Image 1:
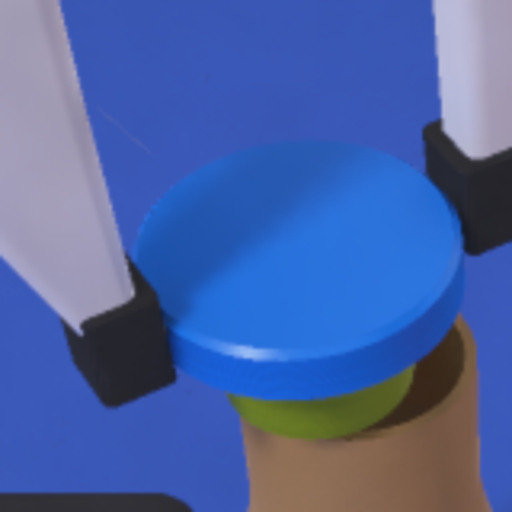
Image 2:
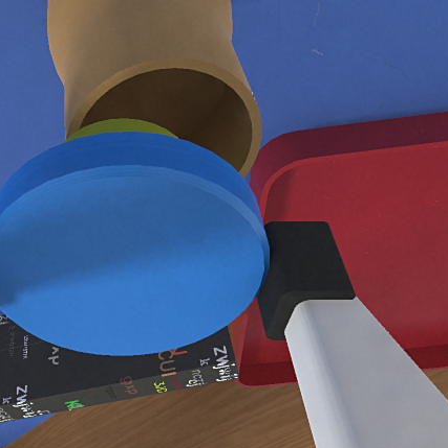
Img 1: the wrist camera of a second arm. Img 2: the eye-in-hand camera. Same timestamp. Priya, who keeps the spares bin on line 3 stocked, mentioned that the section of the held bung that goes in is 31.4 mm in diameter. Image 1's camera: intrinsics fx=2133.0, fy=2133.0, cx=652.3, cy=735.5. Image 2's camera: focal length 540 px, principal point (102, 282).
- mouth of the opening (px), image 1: (355, 355)
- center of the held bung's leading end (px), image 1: (318, 371)
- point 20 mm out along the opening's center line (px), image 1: (346, 246)
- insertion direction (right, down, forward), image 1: [-0.05, 0.62, 0.79]
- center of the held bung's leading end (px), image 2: (121, 182)
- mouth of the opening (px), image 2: (163, 150)
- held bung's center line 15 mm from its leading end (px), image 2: (123, 241)
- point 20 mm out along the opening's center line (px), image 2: (178, 228)
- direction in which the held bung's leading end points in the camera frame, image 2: [0.00, -0.77, 0.64]
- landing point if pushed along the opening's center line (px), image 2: (119, 169)
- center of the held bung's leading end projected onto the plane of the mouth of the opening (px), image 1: (320, 390)

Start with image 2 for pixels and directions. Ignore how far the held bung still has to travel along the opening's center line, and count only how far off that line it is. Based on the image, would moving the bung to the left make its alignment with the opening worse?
Yes

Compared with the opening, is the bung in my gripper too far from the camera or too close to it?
It's too far from the camera.

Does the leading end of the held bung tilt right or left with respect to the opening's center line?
right

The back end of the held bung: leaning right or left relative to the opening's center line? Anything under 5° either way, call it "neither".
neither

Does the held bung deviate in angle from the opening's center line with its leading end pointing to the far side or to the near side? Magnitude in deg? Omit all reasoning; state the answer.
1° to the far side

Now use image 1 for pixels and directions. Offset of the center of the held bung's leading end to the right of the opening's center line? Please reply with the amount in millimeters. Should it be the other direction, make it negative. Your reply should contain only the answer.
-5.4

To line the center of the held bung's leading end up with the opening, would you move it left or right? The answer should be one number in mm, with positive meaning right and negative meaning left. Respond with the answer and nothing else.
5.4
